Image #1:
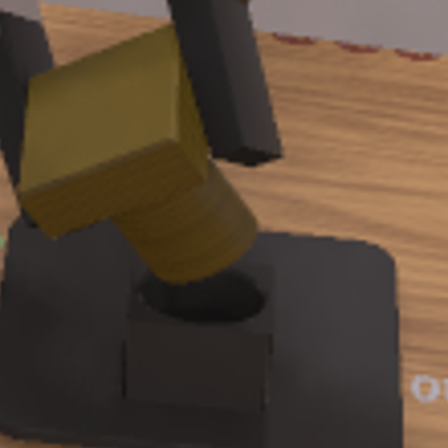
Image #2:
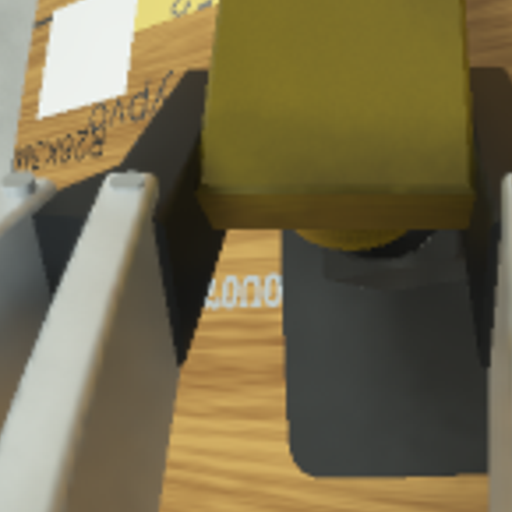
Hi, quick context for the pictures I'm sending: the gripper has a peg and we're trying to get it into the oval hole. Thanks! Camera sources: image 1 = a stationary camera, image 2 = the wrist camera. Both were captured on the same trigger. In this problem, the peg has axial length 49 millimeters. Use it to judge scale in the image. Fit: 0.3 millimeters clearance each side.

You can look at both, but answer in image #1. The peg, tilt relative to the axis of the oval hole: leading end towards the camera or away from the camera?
away

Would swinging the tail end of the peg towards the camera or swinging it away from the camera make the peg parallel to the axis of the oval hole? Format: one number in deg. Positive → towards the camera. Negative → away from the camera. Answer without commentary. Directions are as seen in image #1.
-11

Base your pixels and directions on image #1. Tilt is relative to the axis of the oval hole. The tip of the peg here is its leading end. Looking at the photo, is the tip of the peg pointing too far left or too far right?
It's pointing too far right.

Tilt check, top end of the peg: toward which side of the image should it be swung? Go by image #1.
Right

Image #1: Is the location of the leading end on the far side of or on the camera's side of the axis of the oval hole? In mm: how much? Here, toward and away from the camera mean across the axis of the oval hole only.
far side, 1 mm

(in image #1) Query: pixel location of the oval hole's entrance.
[202, 292]

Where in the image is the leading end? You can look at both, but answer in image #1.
[204, 245]

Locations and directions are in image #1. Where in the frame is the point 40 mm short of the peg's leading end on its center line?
[118, 133]

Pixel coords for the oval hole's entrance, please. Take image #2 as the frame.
[384, 210]

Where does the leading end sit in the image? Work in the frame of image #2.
[351, 202]

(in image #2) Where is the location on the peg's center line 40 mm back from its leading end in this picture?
[340, 101]

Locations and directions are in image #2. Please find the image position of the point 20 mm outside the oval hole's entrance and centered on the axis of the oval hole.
[327, 191]

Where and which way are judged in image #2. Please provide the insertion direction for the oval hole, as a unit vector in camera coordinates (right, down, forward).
[0.54, 0.25, 0.81]

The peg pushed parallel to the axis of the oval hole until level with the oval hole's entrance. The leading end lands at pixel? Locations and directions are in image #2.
[386, 213]

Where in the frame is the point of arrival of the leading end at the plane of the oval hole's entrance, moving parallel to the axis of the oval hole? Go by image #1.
[199, 289]
